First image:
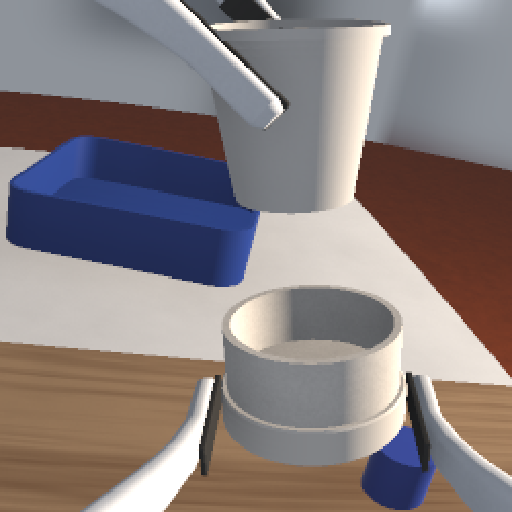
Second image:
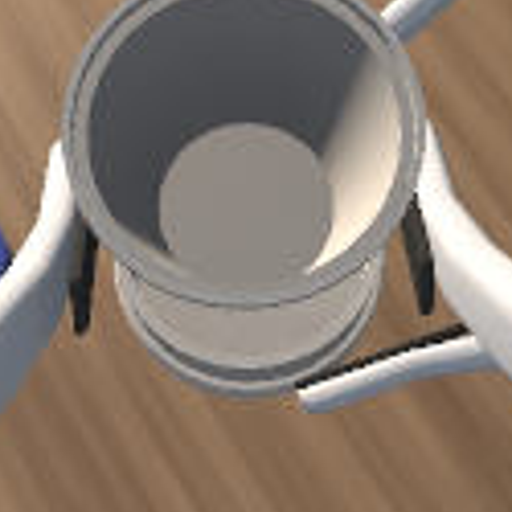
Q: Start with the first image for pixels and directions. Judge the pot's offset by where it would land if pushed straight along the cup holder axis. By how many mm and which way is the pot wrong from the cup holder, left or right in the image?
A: 3.3 mm left
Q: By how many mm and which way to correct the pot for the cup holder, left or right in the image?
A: 3.3 mm right
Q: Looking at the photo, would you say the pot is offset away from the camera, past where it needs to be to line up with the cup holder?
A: Yes
